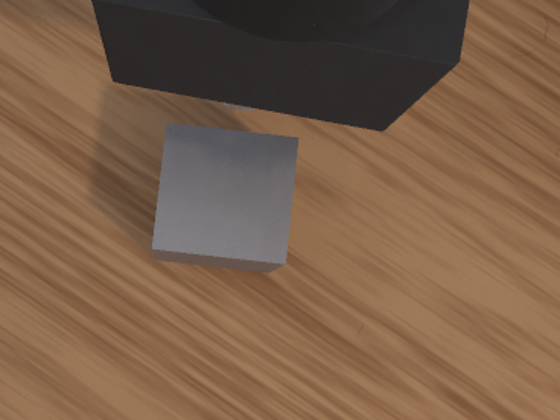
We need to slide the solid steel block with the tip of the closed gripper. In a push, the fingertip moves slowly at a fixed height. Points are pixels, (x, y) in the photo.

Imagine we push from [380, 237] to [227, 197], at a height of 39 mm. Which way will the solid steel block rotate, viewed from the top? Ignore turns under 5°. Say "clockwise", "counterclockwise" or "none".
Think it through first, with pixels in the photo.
In the photo, it goes mostly left.
The center of mass is at [221, 203]. Projected to the push's height, it's at [223, 197].
The push's line passes through the center of mass.
Pushing left, through the center of mass, slides it with almost no turn.
Answer: none
